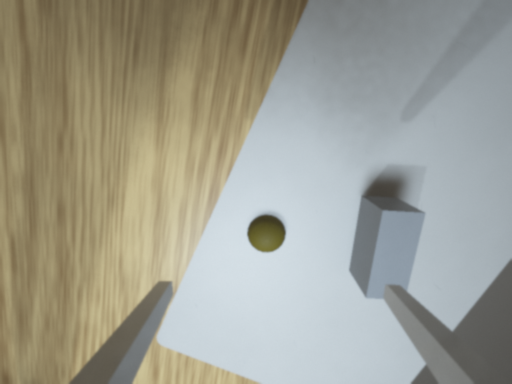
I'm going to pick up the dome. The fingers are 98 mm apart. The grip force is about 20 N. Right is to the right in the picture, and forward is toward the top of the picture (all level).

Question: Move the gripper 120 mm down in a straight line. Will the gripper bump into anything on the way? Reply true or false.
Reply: true
